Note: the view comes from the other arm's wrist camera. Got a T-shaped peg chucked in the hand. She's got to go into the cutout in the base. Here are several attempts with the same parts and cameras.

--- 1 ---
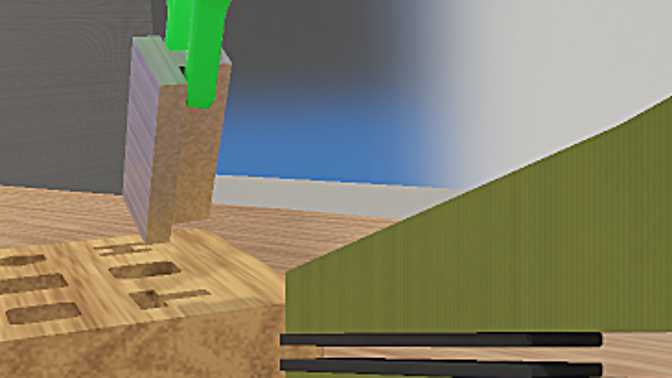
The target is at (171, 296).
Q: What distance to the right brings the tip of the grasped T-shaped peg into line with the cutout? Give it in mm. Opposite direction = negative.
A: -1
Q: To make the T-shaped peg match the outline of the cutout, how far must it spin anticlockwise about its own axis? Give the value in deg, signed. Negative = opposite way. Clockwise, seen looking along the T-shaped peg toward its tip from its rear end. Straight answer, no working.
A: -6
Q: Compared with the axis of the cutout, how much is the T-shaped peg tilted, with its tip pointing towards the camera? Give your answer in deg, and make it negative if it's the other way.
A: -31
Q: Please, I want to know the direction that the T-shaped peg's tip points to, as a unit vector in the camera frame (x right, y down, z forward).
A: [-0.20, 0.68, 0.71]

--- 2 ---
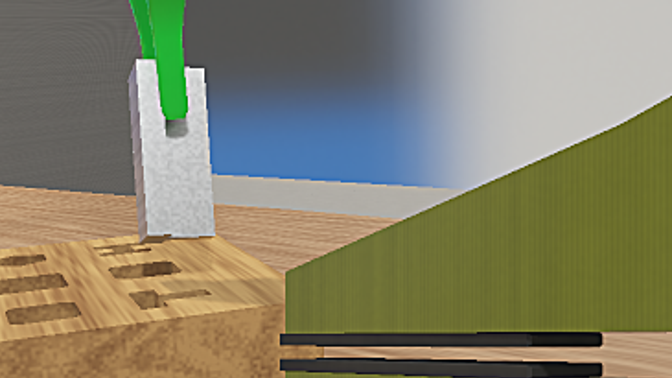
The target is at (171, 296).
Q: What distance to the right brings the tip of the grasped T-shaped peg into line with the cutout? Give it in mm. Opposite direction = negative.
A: -3
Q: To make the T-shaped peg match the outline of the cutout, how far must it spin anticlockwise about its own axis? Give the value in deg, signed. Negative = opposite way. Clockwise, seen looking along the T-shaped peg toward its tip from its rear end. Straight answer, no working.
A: 3
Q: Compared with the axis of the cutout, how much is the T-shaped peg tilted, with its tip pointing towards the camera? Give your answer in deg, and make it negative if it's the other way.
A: 17
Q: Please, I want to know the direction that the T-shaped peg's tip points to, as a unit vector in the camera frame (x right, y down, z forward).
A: [0.07, 1.00, -0.01]

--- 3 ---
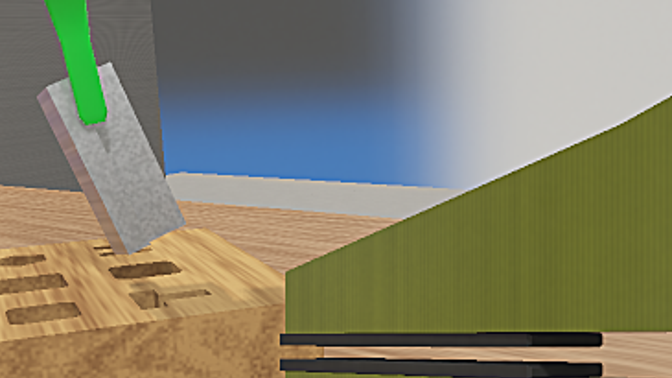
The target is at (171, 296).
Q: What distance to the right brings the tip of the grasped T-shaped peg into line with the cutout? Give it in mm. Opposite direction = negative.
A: 3
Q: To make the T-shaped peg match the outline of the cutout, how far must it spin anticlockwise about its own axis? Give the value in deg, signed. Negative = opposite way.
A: -4
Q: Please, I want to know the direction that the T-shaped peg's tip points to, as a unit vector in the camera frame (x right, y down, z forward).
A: [0.39, 0.88, 0.27]

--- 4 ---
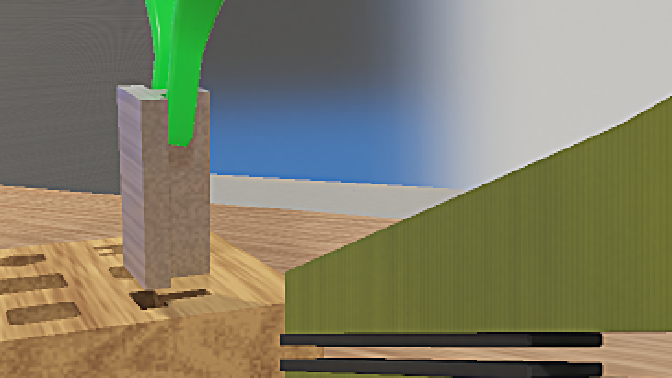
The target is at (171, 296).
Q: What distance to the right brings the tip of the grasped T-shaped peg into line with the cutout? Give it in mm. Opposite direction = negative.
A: 0
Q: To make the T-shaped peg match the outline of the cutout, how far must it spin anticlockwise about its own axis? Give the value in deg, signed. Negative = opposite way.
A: -6
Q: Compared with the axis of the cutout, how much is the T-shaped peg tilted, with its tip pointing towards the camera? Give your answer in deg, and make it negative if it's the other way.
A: -8
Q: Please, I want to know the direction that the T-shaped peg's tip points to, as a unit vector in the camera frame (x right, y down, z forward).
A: [-0.05, 0.92, 0.40]
